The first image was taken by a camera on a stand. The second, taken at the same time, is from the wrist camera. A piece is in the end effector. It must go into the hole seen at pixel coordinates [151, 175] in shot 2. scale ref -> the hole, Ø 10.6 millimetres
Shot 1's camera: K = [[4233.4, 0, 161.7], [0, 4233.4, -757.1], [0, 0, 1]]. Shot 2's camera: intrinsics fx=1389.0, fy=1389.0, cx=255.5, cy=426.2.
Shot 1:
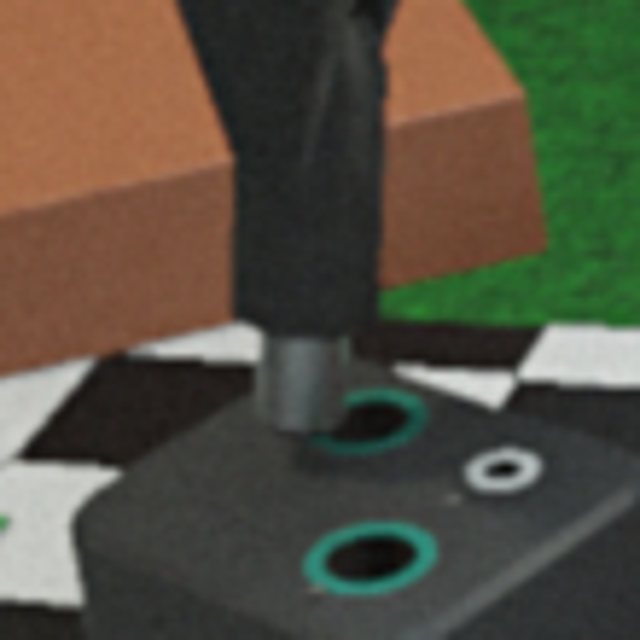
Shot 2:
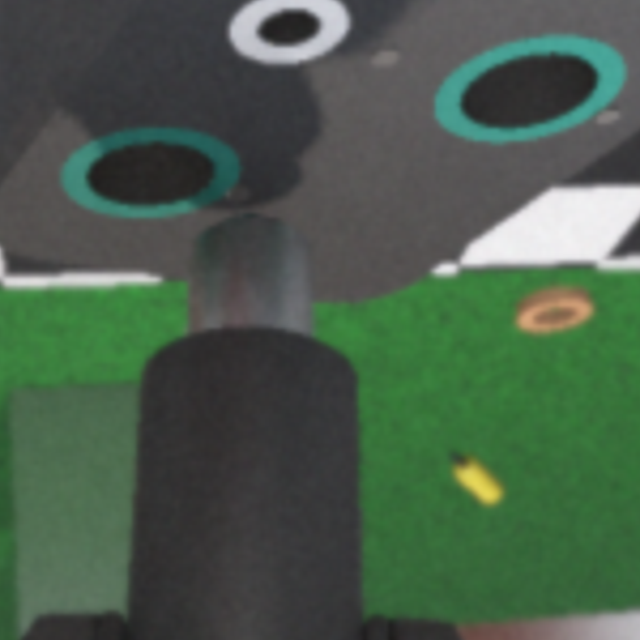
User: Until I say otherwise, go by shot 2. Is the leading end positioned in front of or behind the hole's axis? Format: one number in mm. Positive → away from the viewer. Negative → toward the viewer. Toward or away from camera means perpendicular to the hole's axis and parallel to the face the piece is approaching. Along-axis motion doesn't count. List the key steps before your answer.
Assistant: Shot 2: leading end at [252, 240], hole at [151, 175]
Shot 1: leading end at [300, 425], hole at [366, 422]
Let g be the gap along the axis, d the offset away from shot 2's camera, and s the offset to the right in shot 2
s ≈ 7.8 mm
In shot 2 it looks 5.9 mm out along the axis: 0.87 g + 0.49 d - 0.02 s = 5.9
In shot 1 it looks -7.6 mm across the axis (right is positive): -0.95 d - 0.31 s = -7.6
Solving: g = 3.9 mm, d = 5.5 mm
Final answer: +5.5
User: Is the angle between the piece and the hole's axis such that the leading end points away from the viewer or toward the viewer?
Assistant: away
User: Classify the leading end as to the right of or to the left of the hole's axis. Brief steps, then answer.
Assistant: Leading end at [252, 240], hole at [151, 175]
Gap along the axis ≈ 3.9 mm
Pushed straight in, it lands at [247, 198]
Its miss has a component of 93.7 px to the right
Scale that way ≈ 12.02 px/mm
Offset = 93.7 / 12.02 = 7.8 mm
Final answer: right
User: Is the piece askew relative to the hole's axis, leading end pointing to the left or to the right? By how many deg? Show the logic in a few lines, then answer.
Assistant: Leading end at [252, 240]
30 mm back along its center line: [245, 571]
If it were straight, that would be at [288, 589]
The difference has a component of 42.3 px to the left
At about 13.21 px/mm, that's 42.3 / 13.21 = 3.2 mm
Its rear end leans asin(3.2 / 30) = 6° that way, so its leading end points to the right
Final answer: right, 6°
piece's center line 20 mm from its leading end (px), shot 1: [306, 259]
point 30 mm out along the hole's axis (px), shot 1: [327, 185]
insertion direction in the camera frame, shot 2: [-0.10, -0.94, 0.32]
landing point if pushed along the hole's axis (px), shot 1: [305, 456]
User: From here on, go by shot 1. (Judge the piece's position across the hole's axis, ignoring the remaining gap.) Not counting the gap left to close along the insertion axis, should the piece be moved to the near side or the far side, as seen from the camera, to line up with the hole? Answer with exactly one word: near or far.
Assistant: far
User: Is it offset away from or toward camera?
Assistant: Toward
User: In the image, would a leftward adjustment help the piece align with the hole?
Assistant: No
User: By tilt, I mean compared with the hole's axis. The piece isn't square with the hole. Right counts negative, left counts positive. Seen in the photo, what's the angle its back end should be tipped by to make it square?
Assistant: 11°
